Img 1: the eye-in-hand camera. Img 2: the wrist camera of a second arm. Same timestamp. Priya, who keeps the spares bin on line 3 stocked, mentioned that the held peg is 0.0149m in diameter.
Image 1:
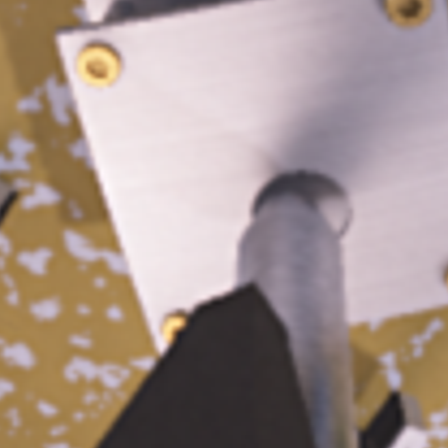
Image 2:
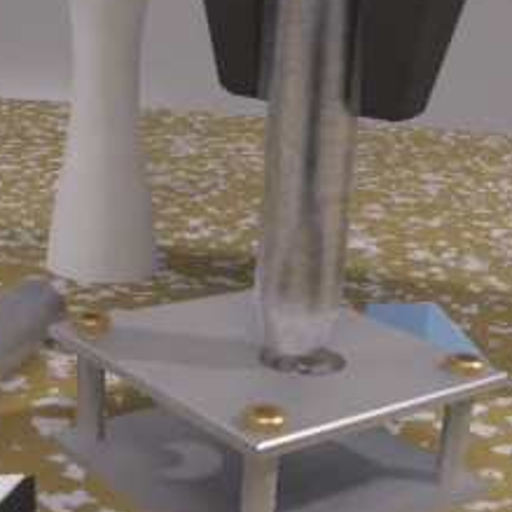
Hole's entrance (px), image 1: (301,213)
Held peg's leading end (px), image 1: (289,221)
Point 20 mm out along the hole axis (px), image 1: (302,286)
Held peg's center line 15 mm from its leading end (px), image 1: (289,275)
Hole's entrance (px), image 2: (302,359)
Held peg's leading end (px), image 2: (293,345)
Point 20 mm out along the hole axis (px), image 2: (312,246)
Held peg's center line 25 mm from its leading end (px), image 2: (306,201)
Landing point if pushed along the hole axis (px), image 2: (292,359)
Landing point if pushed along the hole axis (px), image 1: (289,212)
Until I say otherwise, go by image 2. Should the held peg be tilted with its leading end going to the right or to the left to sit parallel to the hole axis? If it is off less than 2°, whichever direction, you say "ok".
ok
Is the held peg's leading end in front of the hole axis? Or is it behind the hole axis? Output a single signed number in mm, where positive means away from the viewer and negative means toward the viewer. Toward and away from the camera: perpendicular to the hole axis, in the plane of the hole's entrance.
-0.7
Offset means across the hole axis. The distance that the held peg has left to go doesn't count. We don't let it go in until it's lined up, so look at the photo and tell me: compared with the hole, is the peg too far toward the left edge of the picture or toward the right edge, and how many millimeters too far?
Toward the left edge, 1.6 mm
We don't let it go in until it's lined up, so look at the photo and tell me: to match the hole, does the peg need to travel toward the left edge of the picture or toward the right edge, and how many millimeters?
Toward the right edge, 1.6 mm
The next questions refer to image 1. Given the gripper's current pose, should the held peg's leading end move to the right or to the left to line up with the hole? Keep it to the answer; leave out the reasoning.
Right
